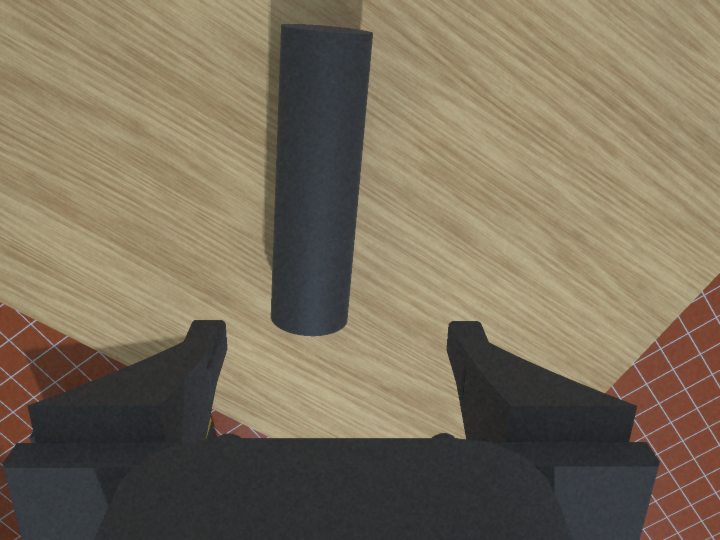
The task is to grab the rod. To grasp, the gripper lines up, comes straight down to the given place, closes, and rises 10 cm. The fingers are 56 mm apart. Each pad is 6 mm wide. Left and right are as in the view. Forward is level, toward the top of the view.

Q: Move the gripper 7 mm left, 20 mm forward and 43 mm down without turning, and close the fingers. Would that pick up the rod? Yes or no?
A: No

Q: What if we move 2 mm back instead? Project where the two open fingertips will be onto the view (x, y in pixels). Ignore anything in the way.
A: (227, 342) and (446, 343)

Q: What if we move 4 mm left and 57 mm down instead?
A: (241, 251) and (409, 252)
